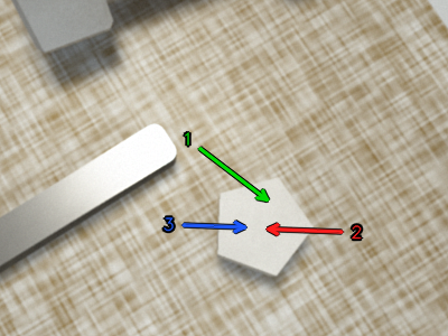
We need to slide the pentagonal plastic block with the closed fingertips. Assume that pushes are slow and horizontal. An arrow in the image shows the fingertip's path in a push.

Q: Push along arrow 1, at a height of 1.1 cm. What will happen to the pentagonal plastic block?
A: It slides, and turns clockwise by about 20° (seen from above).

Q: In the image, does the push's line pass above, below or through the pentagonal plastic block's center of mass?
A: Above it

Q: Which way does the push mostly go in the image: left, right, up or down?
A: right

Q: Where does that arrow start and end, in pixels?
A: From (200, 148) to (267, 199)
